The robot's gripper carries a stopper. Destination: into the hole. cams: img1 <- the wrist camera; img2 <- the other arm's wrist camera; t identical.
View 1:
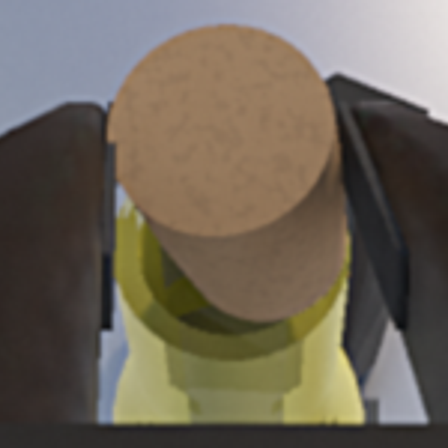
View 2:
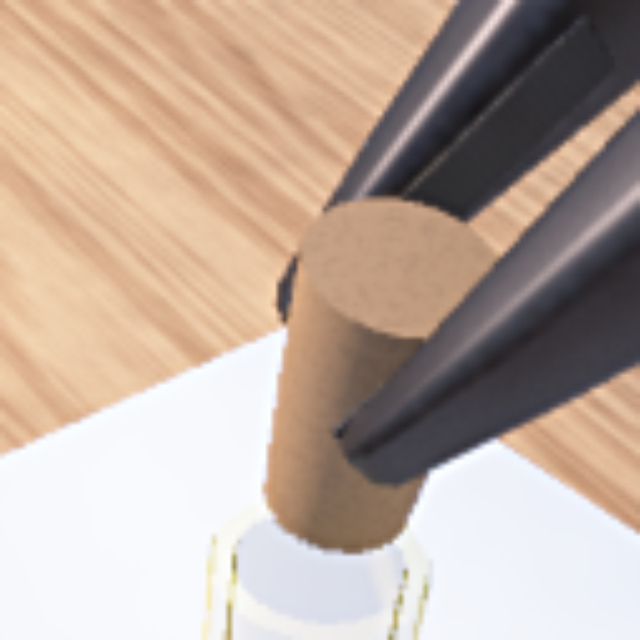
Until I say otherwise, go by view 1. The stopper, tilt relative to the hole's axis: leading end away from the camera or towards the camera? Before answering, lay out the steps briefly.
Leading end at (265, 241)
20 mm back along its center line: (235, 168)
If it were straight, that would be at (265, 155)
The difference has a component of 11.7 px towards the camera
At about 10.12 px/mm, that's 11.7 / 10.12 = 1.2 mm
Its tail end leans asin(1.2 / 20) = 3° that way, so its leading end points away from the camera
So: Away
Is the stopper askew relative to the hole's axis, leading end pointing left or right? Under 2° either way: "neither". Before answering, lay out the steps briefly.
Leading end at (265, 241)
20 mm back along its center line: (235, 168)
If it were straight, that would be at (265, 155)
The difference has a component of 30.2 px left
At about 11.14 px/mm, that's 30.2 / 11.14 = 2.7 mm
Its tail end leans asin(2.7 / 20) = 8° that way, so its leading end points right
So: Right
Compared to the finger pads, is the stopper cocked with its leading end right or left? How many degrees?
Right, 12°
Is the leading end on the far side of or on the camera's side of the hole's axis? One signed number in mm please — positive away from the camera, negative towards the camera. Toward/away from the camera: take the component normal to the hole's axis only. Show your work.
View 1: leading end at (265, 241), hole at (230, 246)
View 2: leading end at (337, 496), hole at (320, 563)
Let g be the gap along the axis, d the offset away from view 1's camera, and s the offset to the right in view 1
s ≈ 3.6 mm
In view 1 it looks 0.4 mm out along the axis: 0.38 g + 0.92 d - 0.02 s = 0.4
In view 2 it looks 7.3 mm out along the axis: 0.77 g - 0.2 d + 0.61 s = 7.3
Solving: g = 6.1 mm, d = -2.0 mm
So: -2.0
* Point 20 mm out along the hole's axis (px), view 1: (226, 164)
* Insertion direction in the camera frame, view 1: [0.06, 0.51, 0.86]
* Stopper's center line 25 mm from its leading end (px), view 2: (392, 307)
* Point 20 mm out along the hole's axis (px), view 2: (343, 408)
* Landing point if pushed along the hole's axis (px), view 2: (330, 541)
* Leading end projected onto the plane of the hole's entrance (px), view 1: (265, 264)
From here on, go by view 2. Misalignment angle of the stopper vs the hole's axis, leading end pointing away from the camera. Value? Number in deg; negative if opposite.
6
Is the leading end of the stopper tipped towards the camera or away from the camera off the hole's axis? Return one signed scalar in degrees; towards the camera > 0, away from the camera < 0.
-6
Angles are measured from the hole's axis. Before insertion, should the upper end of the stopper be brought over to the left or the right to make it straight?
left
